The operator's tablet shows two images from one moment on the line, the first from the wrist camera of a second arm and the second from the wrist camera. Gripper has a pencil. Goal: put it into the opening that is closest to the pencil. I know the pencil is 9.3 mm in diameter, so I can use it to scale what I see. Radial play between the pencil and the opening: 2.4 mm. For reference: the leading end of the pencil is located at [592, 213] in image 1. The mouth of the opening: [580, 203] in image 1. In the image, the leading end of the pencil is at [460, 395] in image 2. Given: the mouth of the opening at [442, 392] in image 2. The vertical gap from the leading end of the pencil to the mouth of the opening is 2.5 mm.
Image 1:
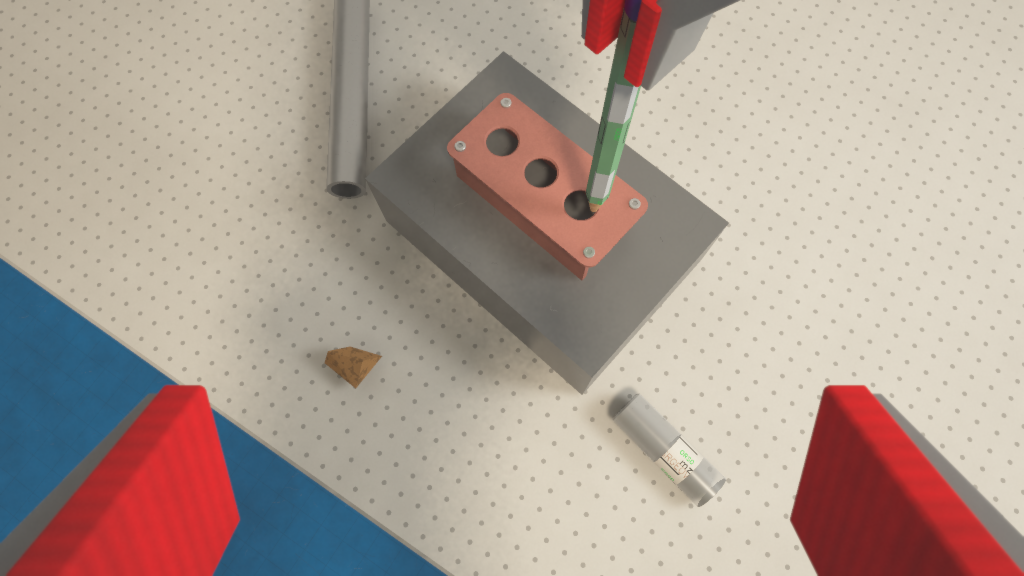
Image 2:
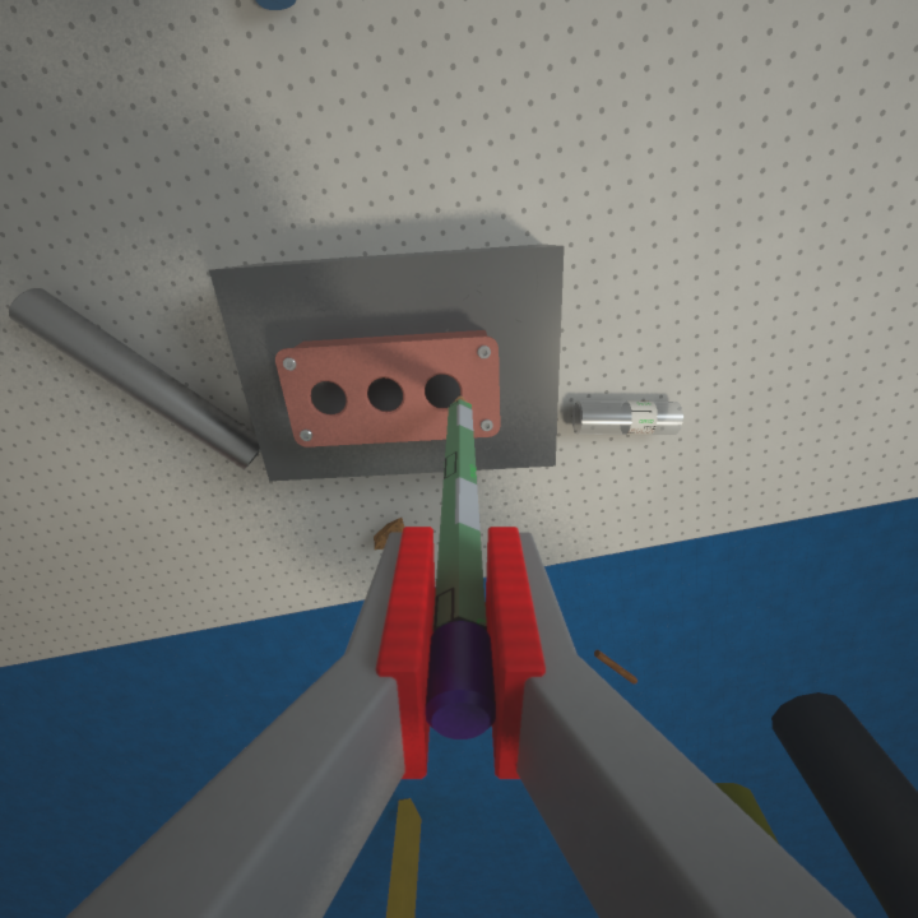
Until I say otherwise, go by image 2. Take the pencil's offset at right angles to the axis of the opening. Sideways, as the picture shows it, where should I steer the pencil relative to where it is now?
Further left

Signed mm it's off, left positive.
-7.2 mm
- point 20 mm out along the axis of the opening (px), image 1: [585, 181]
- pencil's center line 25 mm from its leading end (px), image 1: [599, 185]
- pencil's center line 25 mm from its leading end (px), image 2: [460, 419]
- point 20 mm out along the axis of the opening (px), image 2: [440, 410]
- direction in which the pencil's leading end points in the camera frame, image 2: [0.00, -0.44, 0.90]
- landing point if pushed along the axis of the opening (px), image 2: [460, 393]
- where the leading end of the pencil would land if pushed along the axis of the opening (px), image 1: [592, 215]
